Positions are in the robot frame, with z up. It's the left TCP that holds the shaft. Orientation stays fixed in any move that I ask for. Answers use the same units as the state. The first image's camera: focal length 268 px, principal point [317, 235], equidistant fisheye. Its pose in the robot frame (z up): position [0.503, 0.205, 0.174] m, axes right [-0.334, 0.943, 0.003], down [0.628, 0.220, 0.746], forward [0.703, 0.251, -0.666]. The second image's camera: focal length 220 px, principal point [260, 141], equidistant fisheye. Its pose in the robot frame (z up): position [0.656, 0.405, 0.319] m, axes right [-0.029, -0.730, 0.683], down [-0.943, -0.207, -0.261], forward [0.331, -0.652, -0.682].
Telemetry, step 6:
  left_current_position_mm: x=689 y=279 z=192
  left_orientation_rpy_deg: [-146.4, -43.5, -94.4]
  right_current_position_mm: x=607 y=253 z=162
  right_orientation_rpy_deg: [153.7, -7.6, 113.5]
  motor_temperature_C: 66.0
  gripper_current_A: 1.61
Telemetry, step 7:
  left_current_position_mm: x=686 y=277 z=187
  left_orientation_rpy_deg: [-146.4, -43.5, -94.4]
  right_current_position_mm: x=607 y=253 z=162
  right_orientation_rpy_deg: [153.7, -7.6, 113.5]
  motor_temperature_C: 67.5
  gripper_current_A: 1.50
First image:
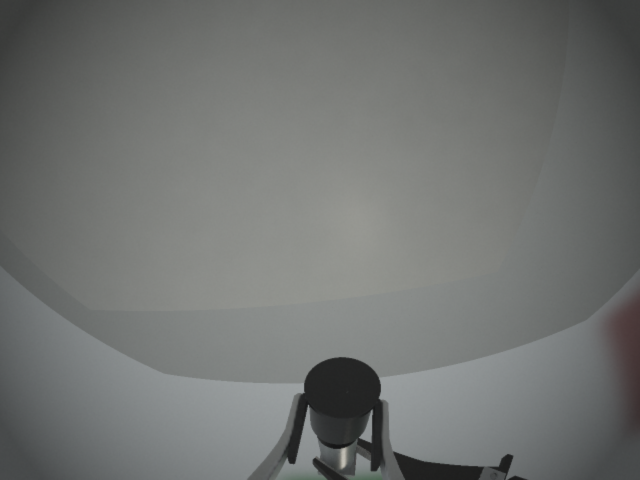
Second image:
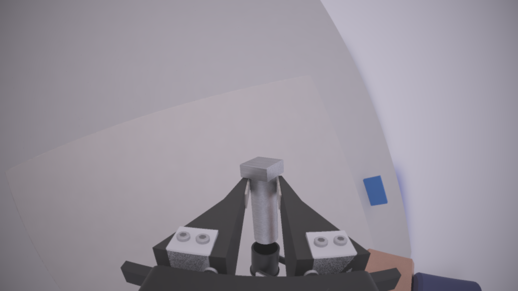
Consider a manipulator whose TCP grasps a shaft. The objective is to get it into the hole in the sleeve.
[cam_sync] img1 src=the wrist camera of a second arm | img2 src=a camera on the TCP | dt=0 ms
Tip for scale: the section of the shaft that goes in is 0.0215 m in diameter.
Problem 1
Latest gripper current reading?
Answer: 1.50 A
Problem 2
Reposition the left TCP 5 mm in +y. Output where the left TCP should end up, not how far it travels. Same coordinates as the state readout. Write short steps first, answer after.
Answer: Now at x=686 y=277 z=187
Move by x=0 y=5 z=0
x: 686 + 0 = 686
y: 277 + 5 = 282
z: 187 + 0 = 187
So: x=686 y=282 z=187
